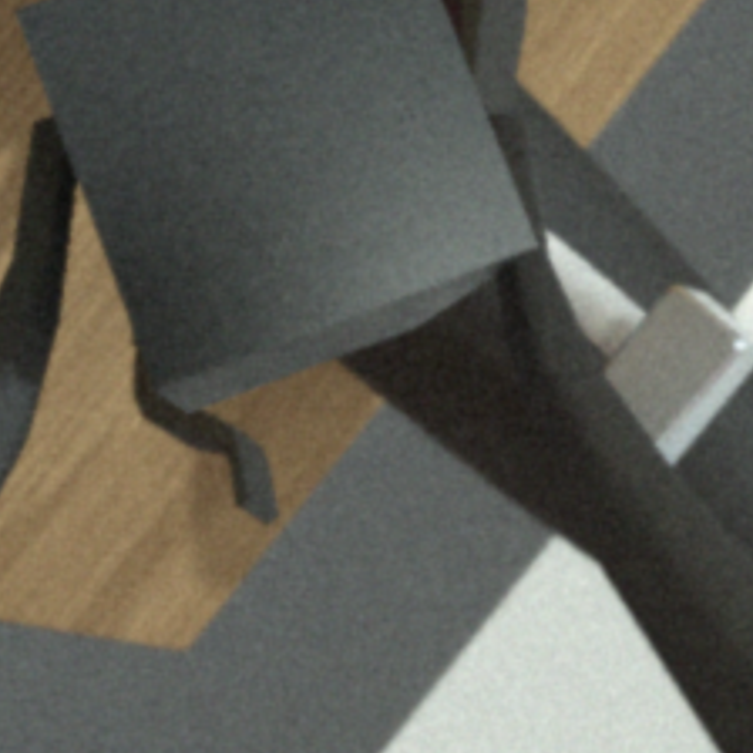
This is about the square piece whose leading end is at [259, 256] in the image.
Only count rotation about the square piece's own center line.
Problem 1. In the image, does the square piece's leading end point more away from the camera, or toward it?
Away
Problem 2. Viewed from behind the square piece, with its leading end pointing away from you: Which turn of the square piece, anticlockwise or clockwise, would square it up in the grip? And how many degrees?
Clockwise, 21°
